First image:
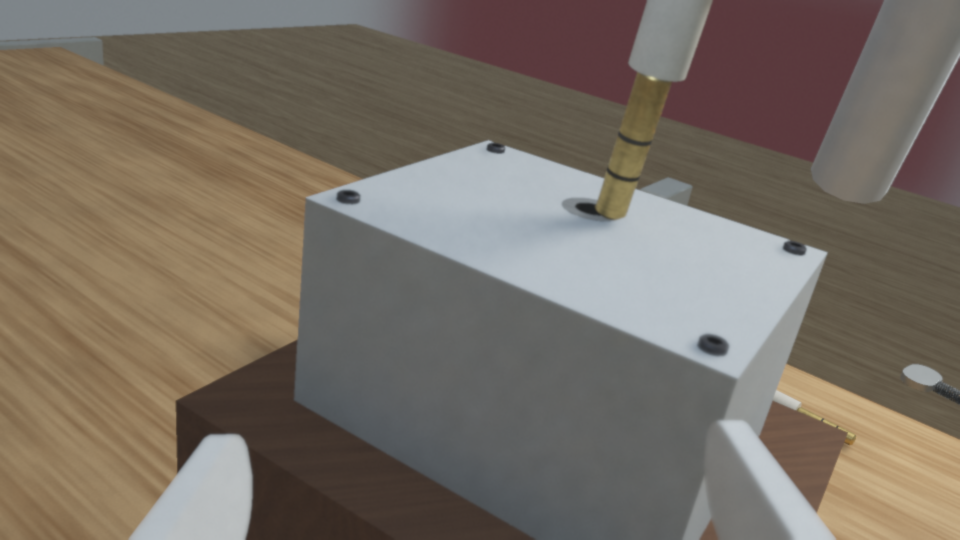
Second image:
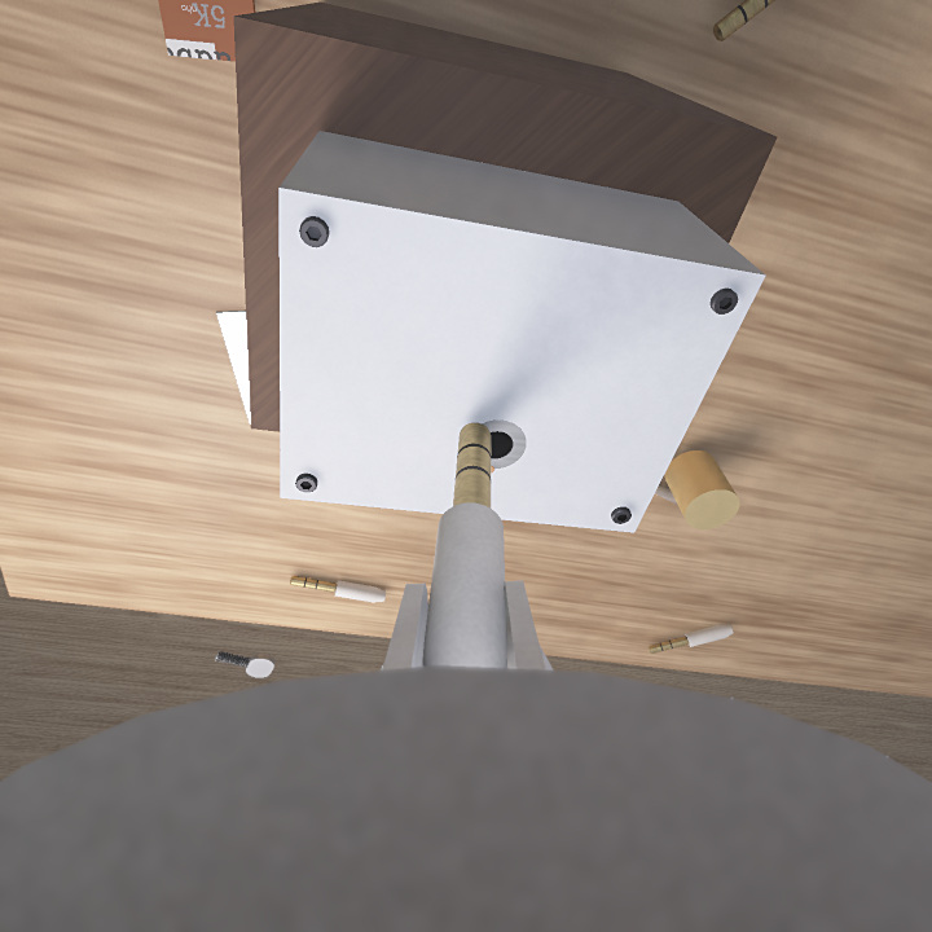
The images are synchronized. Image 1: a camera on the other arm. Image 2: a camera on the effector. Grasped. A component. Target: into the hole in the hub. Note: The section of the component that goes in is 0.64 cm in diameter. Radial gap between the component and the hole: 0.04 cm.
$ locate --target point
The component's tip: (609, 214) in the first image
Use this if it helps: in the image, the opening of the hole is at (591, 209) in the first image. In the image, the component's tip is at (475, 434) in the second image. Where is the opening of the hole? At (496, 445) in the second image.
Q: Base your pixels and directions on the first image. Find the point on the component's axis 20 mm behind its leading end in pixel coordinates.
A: (640, 121)
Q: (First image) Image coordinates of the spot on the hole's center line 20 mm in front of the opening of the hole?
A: (613, 113)
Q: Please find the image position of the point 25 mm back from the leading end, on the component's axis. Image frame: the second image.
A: (471, 509)
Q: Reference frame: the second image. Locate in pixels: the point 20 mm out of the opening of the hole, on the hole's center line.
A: (506, 511)
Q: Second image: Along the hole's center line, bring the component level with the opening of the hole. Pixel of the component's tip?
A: (474, 430)
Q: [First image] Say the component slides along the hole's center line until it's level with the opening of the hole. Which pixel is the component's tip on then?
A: (608, 220)
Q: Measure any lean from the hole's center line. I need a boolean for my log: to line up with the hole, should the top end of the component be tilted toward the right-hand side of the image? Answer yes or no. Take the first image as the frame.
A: no
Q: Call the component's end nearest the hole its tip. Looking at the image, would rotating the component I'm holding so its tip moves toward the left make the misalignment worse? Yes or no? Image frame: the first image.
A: Yes
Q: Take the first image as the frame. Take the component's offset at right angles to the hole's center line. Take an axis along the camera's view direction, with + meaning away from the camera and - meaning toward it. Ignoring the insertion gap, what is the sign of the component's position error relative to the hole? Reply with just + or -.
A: -
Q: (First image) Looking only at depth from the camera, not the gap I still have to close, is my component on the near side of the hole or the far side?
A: It's on the near side.
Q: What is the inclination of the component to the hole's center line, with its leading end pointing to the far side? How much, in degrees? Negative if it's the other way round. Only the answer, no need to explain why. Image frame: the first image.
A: +6.7
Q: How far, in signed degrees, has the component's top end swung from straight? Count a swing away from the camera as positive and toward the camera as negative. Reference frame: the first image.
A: -6.7°
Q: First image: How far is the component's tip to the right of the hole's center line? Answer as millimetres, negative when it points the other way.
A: +3.7
